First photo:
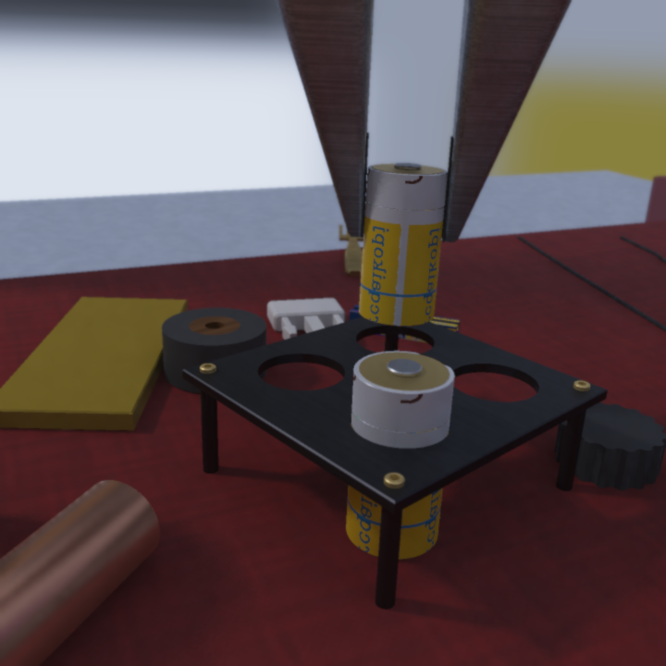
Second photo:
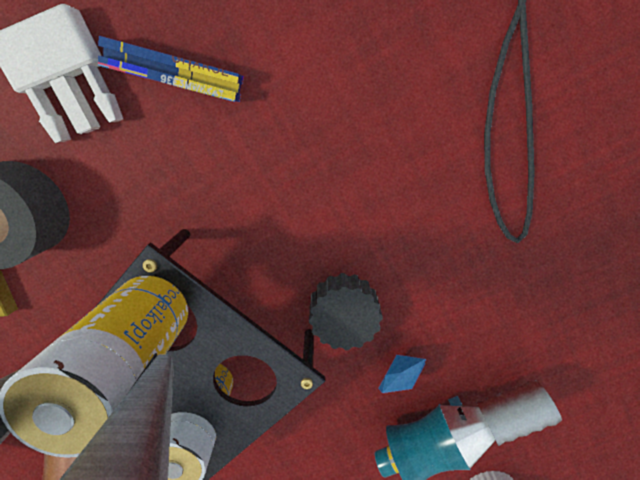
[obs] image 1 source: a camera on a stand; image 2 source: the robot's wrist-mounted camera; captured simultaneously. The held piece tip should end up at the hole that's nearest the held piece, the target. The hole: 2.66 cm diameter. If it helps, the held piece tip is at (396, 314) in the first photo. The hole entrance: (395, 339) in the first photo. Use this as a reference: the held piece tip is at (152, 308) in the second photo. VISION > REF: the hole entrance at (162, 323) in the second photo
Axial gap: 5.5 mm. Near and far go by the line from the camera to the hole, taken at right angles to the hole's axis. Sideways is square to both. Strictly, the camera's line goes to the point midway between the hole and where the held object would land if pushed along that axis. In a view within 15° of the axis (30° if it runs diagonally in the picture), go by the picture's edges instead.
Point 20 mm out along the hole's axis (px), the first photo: (399, 283)
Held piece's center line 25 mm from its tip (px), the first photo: (401, 243)
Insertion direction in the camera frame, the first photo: [-0.03, 0.93, 0.37]
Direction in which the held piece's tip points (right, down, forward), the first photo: [-0.05, 0.94, 0.34]
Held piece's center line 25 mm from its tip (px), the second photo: (115, 349)
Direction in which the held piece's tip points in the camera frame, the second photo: [-0.01, -0.31, 0.95]
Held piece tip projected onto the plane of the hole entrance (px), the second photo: (158, 300)
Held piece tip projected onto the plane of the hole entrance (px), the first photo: (395, 328)
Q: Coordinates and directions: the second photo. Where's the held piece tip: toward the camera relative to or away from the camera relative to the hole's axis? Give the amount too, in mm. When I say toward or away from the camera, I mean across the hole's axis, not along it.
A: 7.7 mm toward
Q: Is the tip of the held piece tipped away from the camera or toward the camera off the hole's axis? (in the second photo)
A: Away
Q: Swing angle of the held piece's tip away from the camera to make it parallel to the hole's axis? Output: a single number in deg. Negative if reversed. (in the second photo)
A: -2
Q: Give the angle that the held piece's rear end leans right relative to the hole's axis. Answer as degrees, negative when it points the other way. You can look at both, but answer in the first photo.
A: 0
